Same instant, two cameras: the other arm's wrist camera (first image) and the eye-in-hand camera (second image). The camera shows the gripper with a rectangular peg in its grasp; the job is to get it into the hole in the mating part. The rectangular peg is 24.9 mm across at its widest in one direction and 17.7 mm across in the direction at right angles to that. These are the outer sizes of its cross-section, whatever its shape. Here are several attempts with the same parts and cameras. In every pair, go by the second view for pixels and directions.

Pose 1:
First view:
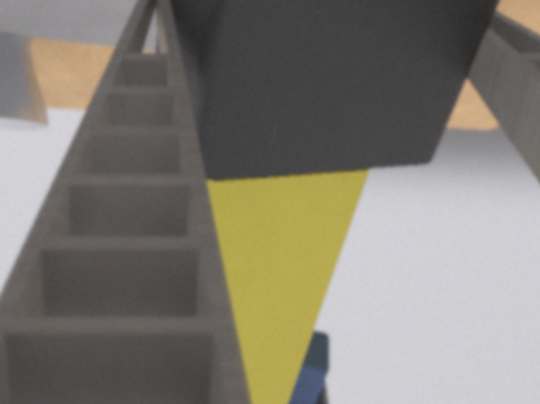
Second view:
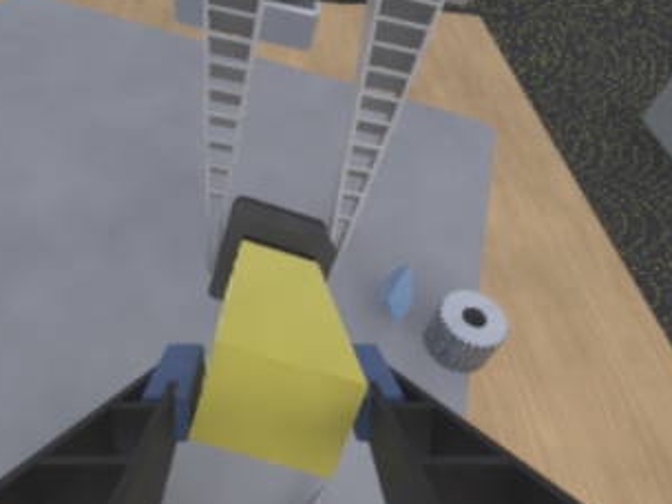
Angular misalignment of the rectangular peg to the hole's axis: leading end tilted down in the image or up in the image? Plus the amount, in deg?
0°

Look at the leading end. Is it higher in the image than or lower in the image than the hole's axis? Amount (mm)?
Lower, 0.1 mm
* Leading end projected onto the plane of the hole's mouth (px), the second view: (271, 271)

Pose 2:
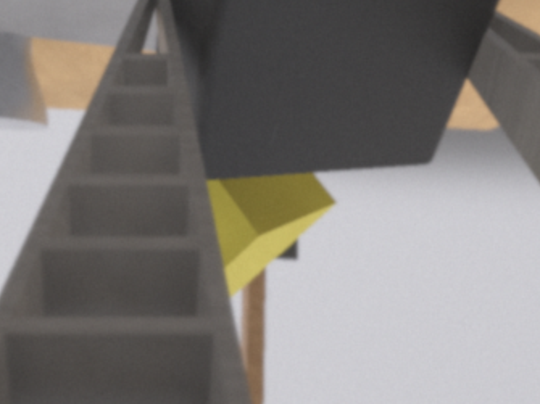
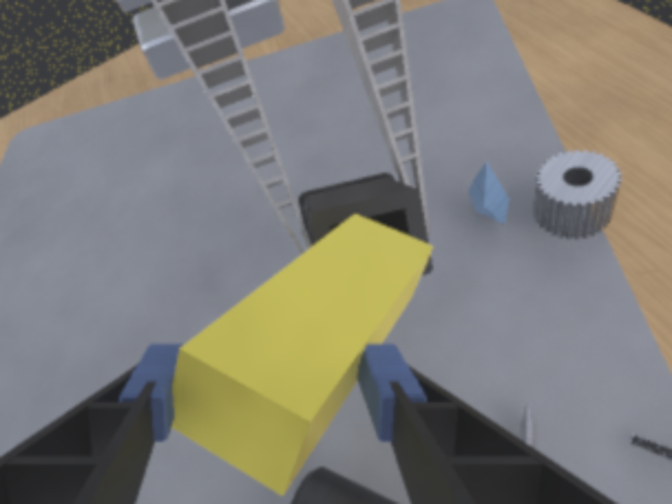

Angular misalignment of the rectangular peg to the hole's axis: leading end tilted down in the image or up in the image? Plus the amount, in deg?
Up, 7°

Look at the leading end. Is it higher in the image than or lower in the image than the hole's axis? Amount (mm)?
0.0 mm
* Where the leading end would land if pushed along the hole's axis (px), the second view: (372, 243)

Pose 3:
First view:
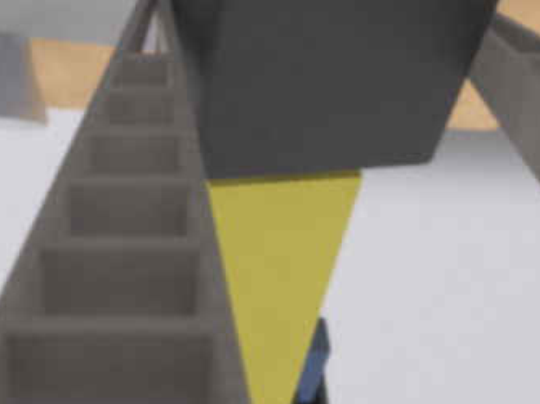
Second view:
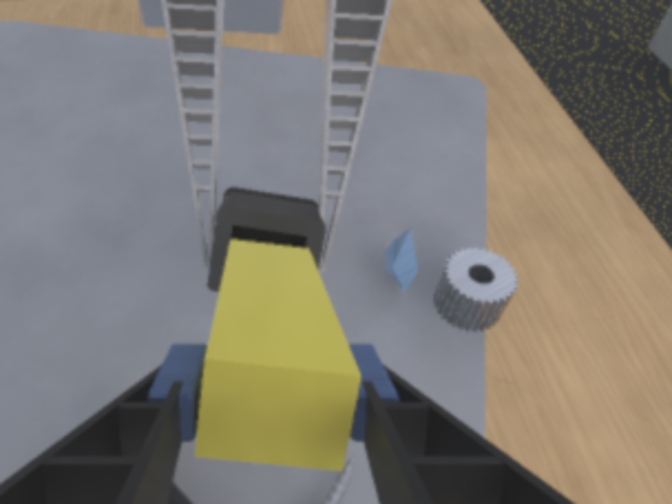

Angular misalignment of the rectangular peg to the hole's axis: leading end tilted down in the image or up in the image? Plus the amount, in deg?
Up, 1°

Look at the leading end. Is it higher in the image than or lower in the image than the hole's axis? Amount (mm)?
Lower, 2.0 mm
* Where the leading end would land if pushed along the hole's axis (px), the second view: (266, 262)
